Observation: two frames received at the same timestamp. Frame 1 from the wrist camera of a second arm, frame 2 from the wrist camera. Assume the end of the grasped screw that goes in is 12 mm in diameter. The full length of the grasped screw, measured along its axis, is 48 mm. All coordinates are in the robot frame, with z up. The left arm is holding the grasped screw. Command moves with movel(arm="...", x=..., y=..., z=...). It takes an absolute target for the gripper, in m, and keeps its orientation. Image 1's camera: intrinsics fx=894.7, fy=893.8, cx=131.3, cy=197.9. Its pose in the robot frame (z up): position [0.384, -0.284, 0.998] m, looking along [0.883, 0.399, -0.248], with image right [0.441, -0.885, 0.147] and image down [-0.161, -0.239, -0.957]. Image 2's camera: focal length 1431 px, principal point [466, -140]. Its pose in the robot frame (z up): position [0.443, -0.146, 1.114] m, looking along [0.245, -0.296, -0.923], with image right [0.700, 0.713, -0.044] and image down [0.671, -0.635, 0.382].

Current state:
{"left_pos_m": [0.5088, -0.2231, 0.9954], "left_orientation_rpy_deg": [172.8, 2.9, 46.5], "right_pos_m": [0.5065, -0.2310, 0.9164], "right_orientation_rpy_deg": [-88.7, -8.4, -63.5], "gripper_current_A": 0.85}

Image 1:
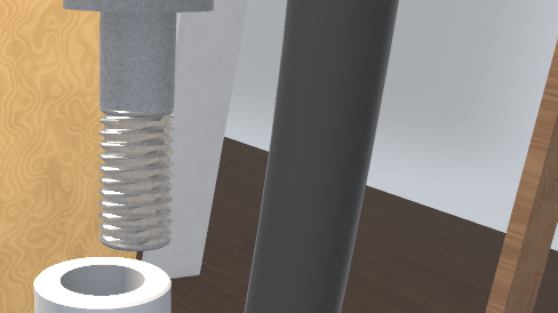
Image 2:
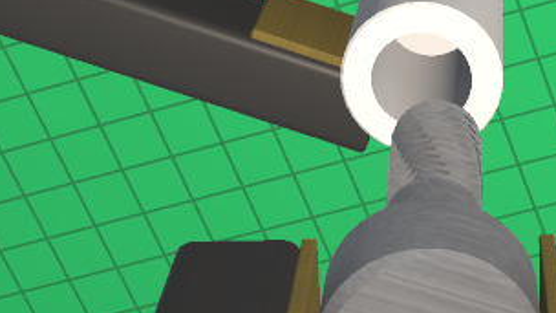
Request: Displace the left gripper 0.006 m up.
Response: movel(arm="left", x=0.5088, y=-0.2231, z=1.0014)

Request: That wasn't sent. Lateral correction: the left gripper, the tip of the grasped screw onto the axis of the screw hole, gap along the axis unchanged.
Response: movel(arm="left", x=0.5028, y=-0.2204, z=0.9945)
